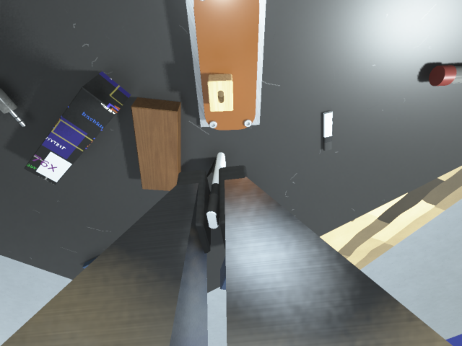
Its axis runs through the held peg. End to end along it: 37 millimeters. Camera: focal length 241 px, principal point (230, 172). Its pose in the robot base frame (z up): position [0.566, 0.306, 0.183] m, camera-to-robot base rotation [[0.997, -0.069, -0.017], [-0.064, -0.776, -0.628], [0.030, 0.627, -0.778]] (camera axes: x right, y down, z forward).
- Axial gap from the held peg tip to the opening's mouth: 61.8 mm
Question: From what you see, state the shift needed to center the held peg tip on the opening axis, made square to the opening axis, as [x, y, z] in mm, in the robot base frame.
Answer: [-0.1, 4.0, 0.0]
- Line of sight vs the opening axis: 21°
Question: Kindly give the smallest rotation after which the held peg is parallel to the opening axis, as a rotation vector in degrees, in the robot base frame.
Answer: [5, 4, 0]
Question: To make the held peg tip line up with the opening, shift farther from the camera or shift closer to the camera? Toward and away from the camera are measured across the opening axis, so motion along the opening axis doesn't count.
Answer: Closer
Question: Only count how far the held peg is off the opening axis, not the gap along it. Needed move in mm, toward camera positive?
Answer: 3.9 mm
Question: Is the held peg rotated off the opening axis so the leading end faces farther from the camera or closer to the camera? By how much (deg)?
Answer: Farther, 5°
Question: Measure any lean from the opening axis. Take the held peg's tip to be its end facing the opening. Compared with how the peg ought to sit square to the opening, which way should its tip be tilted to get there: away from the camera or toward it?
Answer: Toward it
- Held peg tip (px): (221, 159)
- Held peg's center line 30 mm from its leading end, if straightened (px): (221, 210)
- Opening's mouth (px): (220, 96)
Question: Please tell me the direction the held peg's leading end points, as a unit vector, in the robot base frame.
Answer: [0.07, -0.09, -0.99]
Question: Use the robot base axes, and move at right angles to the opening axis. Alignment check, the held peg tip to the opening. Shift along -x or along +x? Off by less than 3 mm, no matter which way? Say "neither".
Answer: neither
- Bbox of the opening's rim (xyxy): [217, 90, 224, 103]
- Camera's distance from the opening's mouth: 15.9 cm
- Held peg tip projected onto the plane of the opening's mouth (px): (221, 102)
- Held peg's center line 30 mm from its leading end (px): (214, 205)
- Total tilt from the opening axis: 6°
